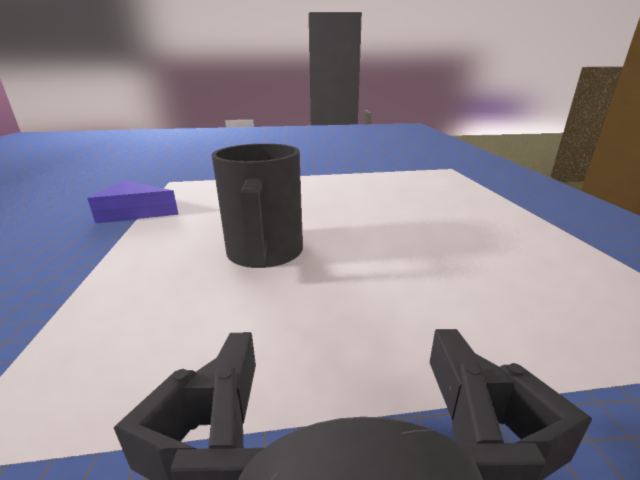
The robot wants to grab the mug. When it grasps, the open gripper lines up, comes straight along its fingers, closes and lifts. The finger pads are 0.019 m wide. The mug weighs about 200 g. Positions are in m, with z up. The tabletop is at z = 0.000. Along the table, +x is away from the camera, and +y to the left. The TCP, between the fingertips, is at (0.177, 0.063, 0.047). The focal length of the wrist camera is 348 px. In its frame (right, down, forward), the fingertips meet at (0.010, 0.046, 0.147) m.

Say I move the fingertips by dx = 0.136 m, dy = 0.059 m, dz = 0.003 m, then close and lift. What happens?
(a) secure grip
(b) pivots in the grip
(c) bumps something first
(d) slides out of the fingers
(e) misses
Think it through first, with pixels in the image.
Open fingertips: (206, 218) and (304, 217)
Their height above the table: 0.050 m
Way in: clear.
The fingers overlap it by 0.019 m from their tips.
Width at the pads: 0.011 m
Once gripped, the pads press on it head-on.
Weight: about 200 g
Center of mass: (260, 212)
The pads can hold that.
Answer: a
